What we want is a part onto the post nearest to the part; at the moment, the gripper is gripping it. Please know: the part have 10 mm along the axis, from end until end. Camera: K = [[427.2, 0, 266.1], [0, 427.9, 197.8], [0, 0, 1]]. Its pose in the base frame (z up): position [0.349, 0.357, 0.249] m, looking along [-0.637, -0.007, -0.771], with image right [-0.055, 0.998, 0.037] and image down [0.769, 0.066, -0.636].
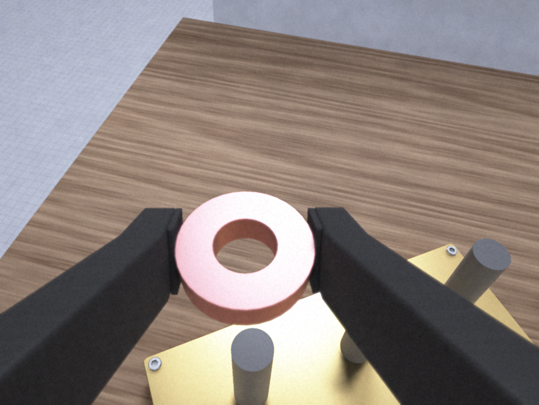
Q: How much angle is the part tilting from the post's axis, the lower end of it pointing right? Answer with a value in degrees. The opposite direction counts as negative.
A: 0
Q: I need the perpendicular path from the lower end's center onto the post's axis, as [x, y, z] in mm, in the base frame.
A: [3.5, 3.1, 0.0]
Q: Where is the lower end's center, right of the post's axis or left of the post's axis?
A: left
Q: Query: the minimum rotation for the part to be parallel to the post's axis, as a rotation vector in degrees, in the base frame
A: [0, 0, 0]
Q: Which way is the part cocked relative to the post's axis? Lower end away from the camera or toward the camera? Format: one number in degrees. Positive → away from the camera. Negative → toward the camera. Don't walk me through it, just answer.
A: 0
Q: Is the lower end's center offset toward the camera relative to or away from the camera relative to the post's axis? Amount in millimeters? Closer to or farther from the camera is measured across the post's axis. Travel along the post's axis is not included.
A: 3.7 mm away
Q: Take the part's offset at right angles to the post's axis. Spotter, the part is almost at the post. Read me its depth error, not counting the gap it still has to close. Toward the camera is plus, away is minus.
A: -3.7 mm
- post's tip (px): (252, 348)
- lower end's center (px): (245, 264)
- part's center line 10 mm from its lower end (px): (245, 245)
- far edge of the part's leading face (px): (246, 212)
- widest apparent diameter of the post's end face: 44 px
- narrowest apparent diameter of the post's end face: 44 px
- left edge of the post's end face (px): (230, 348)
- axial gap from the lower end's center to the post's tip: 58.6 mm
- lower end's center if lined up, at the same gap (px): (255, 275)
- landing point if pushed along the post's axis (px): (245, 339)
